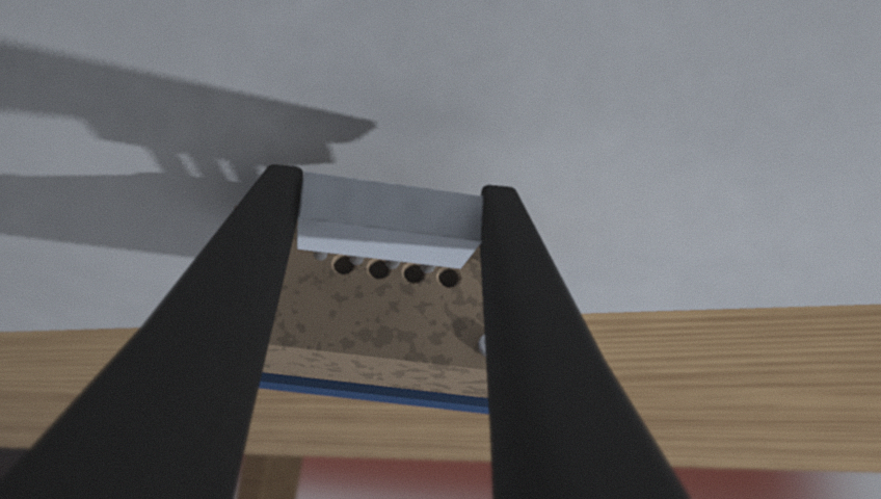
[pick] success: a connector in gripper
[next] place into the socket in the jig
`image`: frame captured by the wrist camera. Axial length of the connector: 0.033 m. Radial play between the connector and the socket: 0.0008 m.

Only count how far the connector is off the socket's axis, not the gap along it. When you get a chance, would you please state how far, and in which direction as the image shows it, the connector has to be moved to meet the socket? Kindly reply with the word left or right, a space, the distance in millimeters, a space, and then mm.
right 5.2 mm

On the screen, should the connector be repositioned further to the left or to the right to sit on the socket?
It should be repositioned further to the right.

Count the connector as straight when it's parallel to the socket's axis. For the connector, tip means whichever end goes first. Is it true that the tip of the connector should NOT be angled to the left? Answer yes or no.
yes

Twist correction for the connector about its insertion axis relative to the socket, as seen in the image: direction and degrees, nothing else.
clockwise 2°

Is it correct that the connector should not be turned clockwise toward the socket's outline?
No

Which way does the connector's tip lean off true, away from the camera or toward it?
Away

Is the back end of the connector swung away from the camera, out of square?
No
